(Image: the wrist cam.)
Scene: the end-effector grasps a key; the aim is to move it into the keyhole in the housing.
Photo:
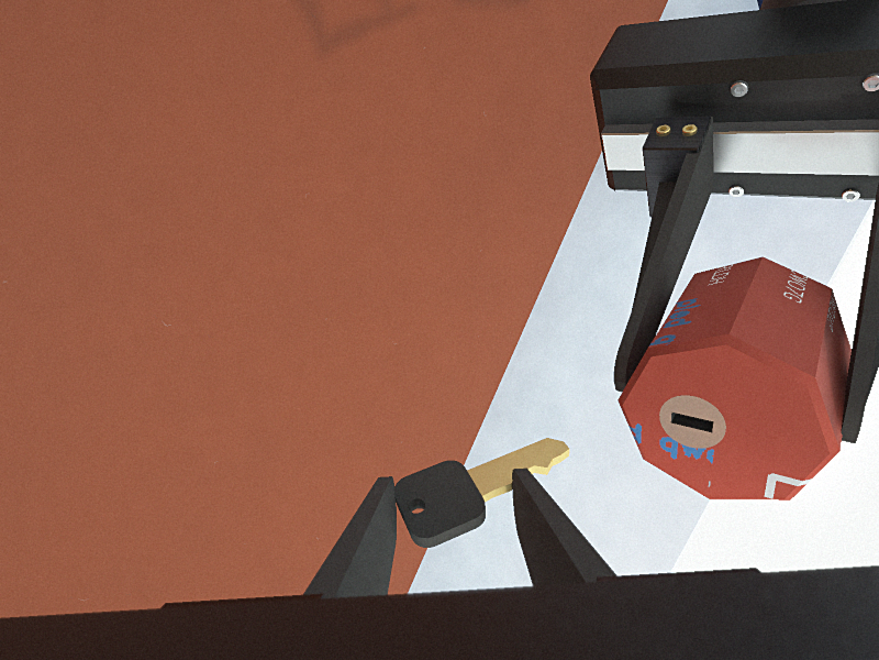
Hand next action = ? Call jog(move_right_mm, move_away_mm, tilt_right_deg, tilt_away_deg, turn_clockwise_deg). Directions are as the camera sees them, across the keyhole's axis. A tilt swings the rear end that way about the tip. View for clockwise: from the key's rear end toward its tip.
jog(22.1, -17.0, 32, -16, -9)
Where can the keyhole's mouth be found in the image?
[691, 422]
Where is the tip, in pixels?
[566, 448]
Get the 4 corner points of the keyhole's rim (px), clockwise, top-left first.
[671, 411], [713, 421], [712, 432], [671, 422]
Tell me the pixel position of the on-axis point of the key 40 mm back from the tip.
[419, 509]
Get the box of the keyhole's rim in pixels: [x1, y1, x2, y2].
[671, 411, 713, 432]
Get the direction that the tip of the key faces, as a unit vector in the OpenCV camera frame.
[0.92, -0.31, 0.26]
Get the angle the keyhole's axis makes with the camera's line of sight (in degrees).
38 degrees
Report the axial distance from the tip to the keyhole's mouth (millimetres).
12 mm
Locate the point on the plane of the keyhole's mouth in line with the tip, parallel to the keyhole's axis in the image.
[583, 422]
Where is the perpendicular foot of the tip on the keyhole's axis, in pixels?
[679, 451]
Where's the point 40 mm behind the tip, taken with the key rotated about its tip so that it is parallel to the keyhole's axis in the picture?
[489, 564]
